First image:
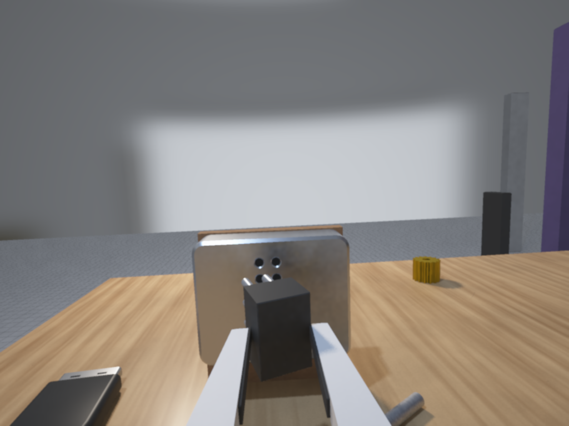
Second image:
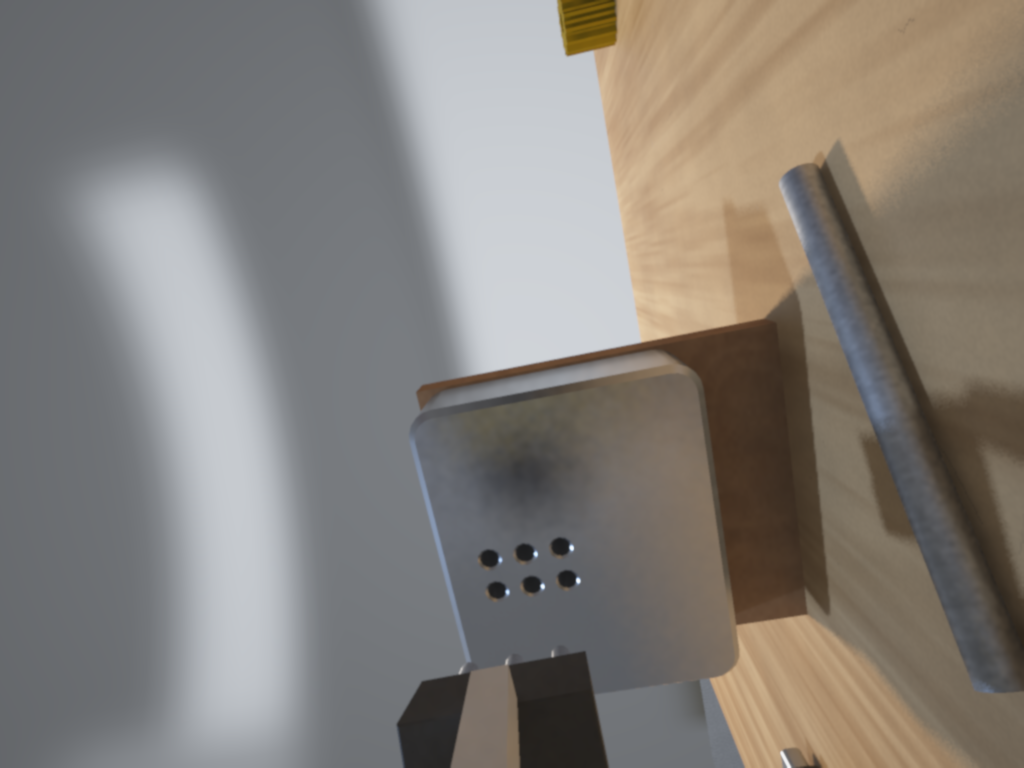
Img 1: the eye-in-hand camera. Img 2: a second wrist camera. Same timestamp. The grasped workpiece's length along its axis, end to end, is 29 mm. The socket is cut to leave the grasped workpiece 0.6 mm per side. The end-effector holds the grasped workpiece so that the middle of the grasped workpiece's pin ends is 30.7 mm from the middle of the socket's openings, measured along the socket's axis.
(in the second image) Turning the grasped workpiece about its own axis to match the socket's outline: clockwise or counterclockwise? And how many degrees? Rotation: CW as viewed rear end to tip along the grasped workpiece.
0.6° clockwise

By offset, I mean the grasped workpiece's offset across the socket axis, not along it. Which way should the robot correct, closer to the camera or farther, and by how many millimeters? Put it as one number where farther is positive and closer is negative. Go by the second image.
-4.3 mm

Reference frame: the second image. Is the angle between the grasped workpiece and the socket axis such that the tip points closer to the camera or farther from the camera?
Farther

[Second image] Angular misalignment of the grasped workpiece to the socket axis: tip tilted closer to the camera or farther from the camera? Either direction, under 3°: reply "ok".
Farther

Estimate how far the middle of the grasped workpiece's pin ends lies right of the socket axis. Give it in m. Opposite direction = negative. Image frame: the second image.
-0.0007

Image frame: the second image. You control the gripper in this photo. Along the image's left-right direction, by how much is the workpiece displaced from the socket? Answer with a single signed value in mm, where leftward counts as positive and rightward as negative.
+0.7 mm

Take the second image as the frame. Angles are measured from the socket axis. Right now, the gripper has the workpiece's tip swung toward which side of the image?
Right

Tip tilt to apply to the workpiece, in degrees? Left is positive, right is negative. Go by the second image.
+2.1°
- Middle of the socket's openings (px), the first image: (268, 278)
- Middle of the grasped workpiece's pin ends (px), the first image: (256, 300)
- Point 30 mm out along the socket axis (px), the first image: (267, 303)
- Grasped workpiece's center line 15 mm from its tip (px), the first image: (270, 316)
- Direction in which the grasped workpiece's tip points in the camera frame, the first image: [-0.38, -0.14, 0.91]
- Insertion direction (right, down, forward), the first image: [-0.04, -0.12, 0.99]
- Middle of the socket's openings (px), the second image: (528, 570)
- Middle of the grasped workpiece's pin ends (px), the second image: (519, 687)
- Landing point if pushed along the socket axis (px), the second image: (524, 587)
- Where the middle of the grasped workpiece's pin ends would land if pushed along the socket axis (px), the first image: (259, 275)

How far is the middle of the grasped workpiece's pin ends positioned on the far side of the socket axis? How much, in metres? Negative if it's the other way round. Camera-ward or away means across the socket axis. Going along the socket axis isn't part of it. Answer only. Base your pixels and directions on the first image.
-0.0012

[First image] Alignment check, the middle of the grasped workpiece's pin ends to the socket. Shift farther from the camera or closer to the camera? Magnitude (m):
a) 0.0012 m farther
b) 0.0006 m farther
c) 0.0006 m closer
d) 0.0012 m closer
a

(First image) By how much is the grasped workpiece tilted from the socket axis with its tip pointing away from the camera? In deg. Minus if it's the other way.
-0.3

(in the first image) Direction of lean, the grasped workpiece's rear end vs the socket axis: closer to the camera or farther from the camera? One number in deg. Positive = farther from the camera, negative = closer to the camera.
0.3

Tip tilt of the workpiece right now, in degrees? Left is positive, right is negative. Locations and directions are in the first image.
+20.0°
